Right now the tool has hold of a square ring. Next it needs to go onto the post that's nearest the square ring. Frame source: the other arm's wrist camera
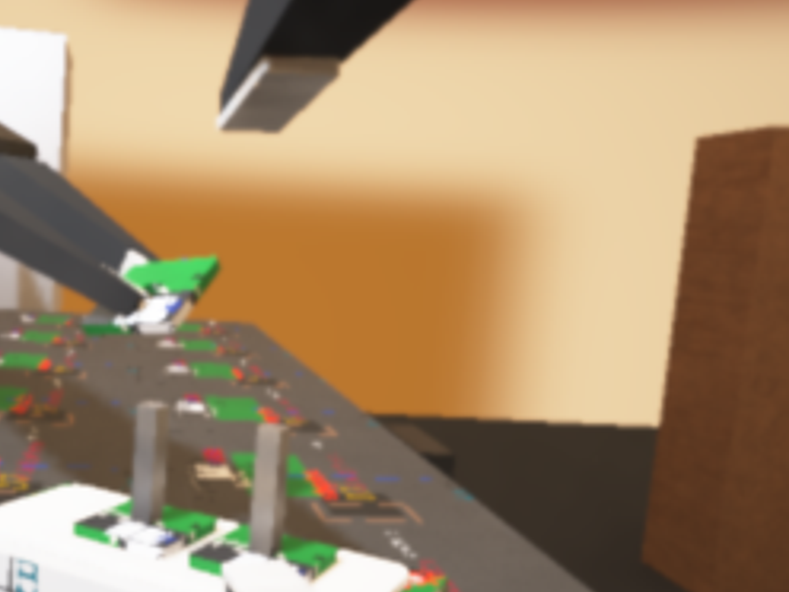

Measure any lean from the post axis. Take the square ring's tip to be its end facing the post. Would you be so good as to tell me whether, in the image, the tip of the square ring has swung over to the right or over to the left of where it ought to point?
It has swung 25° over to the right.
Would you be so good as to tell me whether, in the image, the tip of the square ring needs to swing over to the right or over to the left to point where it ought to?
It needs to swing 25° over to the left.
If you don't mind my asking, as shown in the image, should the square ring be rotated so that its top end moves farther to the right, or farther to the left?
Its top end should move 25° farther to the right.
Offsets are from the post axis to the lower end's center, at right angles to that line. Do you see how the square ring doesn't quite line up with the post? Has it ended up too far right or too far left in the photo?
It's ended up too far left.
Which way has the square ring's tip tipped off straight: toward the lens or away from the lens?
Away from the lens, by 24°.
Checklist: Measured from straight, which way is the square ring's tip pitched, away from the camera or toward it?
The tip is pitched 24° away from the camera.
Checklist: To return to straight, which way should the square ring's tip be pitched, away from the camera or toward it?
The tip should be pitched 24° toward the camera.
